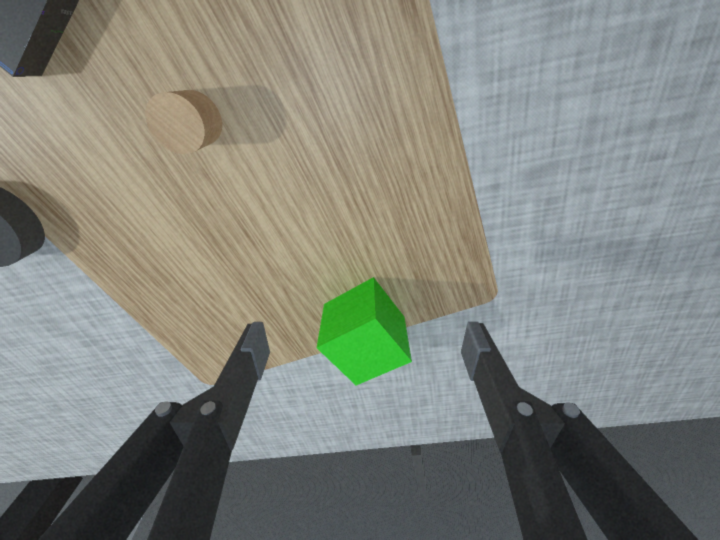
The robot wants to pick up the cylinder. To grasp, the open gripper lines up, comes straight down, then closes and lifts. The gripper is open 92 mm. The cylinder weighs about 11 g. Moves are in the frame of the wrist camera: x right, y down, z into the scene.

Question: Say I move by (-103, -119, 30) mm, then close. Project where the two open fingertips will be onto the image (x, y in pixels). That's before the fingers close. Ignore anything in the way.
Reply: (100, 114) and (262, 113)

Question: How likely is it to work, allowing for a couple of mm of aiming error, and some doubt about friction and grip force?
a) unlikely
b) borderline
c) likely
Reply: c

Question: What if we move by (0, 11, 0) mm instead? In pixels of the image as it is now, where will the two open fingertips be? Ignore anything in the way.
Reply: (267, 359) and (463, 359)

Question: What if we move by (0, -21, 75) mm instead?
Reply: (298, 285) and (428, 284)

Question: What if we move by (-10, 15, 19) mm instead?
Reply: (259, 358) and (432, 358)

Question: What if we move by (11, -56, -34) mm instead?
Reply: (268, 201) and (525, 199)

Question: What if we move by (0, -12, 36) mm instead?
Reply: (285, 303) and (442, 302)

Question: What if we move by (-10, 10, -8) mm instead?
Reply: (239, 364) and (446, 364)

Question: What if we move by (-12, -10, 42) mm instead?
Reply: (268, 305) and (420, 305)

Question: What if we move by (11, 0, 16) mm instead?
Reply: (297, 330) and (474, 330)
